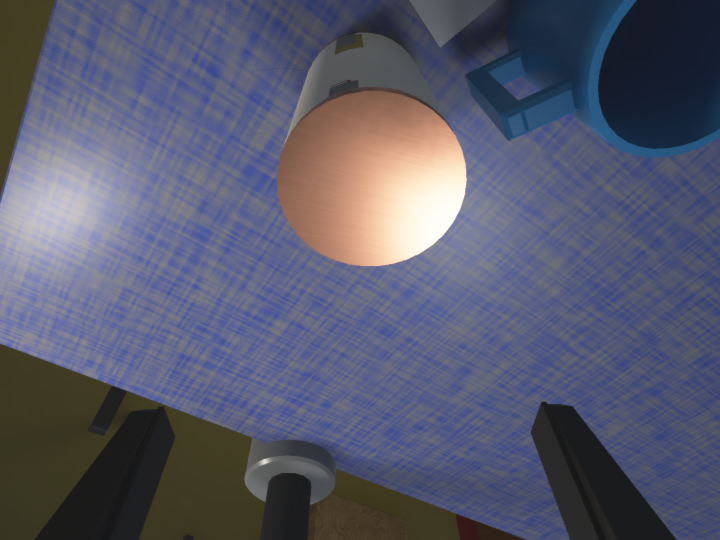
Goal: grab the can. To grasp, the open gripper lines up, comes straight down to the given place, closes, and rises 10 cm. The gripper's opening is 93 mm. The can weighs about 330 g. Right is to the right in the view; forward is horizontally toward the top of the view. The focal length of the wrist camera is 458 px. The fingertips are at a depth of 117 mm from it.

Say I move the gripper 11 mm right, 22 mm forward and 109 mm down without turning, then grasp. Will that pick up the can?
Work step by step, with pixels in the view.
Open fingertips: (267, 169) and (487, 168)
Their height above the table: 87 mm
Way in: clear.
The fingers overlap it by 35 mm from their tips.
Width at the pads: 65 mm
Once gripped, the pads press on it head-on.
Weight: about 330 g
Center of mass: (366, 131), 7 mm horizontally from the middle of where it's gripped
The pads can hold that.
Answer: Yes.

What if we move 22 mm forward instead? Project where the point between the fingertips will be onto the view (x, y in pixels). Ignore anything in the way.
(353, 356)

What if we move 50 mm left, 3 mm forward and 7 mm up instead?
(142, 438)

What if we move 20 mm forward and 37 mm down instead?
(352, 269)

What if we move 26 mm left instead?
(251, 420)
